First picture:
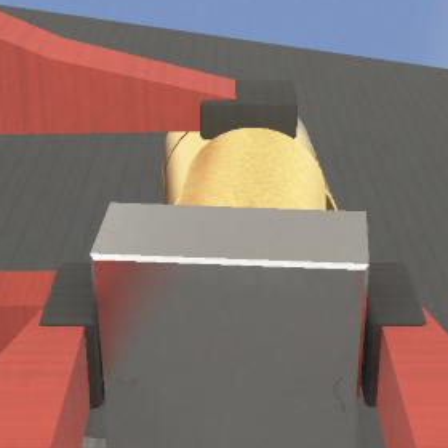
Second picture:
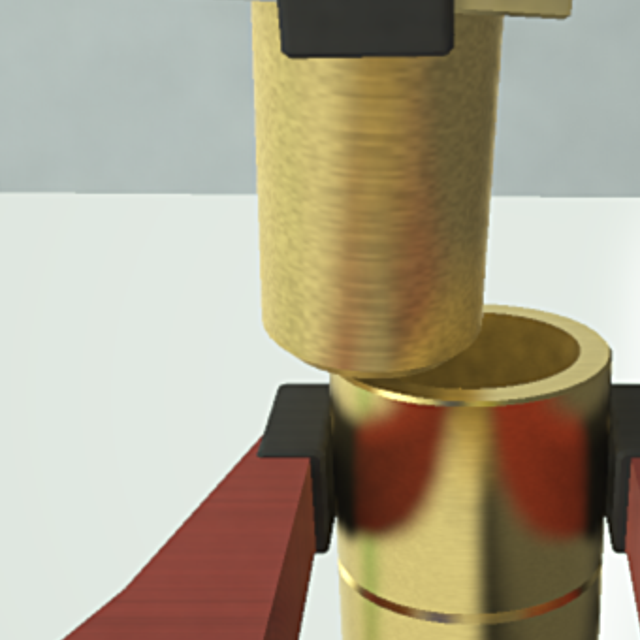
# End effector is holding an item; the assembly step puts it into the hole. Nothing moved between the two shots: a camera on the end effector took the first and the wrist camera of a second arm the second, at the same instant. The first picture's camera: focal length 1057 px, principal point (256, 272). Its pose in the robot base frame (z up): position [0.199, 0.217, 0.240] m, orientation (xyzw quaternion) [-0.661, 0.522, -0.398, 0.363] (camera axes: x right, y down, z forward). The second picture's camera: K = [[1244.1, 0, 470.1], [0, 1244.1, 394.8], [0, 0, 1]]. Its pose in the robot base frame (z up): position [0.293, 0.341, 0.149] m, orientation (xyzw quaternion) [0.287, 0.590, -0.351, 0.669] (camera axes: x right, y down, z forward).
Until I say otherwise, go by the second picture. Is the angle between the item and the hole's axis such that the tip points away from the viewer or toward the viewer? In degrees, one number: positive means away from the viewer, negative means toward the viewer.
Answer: 9
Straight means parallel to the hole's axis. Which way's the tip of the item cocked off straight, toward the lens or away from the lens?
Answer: Away
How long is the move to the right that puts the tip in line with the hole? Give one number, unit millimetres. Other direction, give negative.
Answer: 11
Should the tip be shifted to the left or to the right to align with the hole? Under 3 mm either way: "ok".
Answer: Right
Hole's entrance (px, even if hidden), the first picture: (254, 240)
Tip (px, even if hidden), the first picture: (255, 187)
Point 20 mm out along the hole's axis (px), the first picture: (265, 295)
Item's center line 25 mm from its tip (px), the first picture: (245, 262)
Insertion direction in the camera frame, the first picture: [-0.09, -0.46, 0.88]
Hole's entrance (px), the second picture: (470, 347)
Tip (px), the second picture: (372, 332)
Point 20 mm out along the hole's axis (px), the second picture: (470, 164)
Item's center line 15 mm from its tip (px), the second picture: (374, 203)
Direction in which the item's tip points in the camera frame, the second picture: [-0.06, 0.85, 0.52]
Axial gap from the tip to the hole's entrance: 2 mm
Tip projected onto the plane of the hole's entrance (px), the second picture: (372, 347)
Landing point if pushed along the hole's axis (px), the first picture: (254, 183)
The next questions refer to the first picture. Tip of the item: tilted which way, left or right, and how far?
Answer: 9° to the right
